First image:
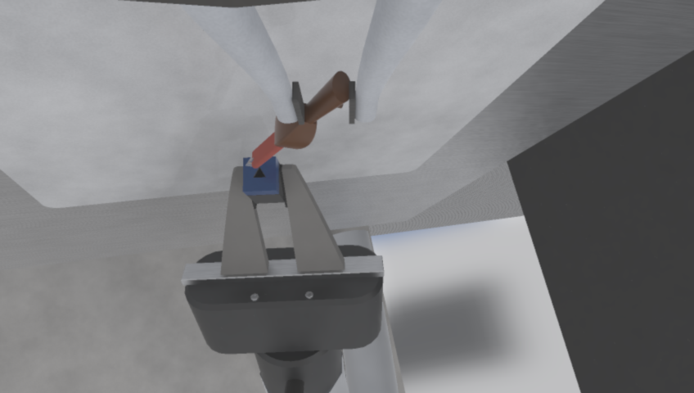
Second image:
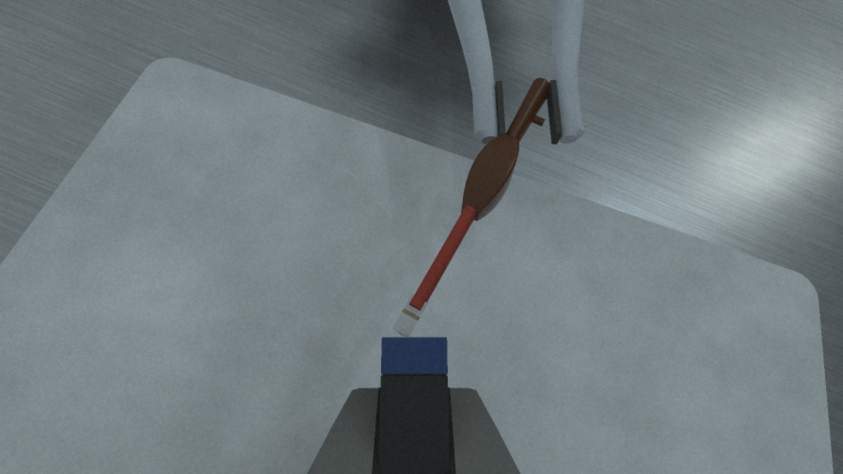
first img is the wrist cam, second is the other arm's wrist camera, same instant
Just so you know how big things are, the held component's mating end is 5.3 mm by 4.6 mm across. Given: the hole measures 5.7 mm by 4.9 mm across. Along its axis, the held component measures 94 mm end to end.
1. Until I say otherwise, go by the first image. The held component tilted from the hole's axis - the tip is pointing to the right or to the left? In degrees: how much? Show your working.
Tip at [250, 163]
50 mm back along its center line: [288, 131]
If it were straight, that would be at [222, 127]
The difference has a component of 63.1 px to the right
At about 2.58 px/mm, that's 63.1 / 2.58 = 24.5 mm
Its rear end leans asin(24.5 / 50) = 29° that way, so its tip points to the left
Answer: left, 29°
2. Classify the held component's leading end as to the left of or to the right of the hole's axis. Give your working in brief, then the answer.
Tip at [250, 163], hole at [259, 173]
Gap along the axis ≈ 3.1 mm
Pushed straight in, it lands at [251, 165]
Its miss has a component of 8.0 px to the left
Scale that way ≈ 2.02 px/mm
Offset = 8.0 / 2.02 = 4.0 mm
Answer: left
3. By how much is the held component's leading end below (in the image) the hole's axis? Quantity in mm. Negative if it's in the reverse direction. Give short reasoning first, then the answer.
Tip at [250, 163], hole at [259, 173]
Gap along the axis ≈ 3.1 mm
Pushed straight in, it lands at [251, 165]
Its miss has a component of 8.6 px toward the top of the picture
Scale that way ≈ 1.96 px/mm
Offset = 8.6 / 1.96 = 4.4 mm
Answer: -4.4
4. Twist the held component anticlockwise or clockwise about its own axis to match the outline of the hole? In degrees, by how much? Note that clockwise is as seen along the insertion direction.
anticlockwise, 2°
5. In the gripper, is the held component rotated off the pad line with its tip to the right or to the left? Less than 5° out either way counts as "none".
left
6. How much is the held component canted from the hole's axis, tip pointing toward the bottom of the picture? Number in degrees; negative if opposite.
+1
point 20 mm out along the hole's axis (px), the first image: [250, 162]
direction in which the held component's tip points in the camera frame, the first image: [-0.48, 0.19, 0.86]
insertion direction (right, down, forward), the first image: [0.01, 0.20, 0.98]
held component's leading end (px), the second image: [400, 333]
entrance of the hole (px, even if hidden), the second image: [414, 342]
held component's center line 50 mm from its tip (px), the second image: [481, 191]
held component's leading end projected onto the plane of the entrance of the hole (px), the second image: [400, 345]
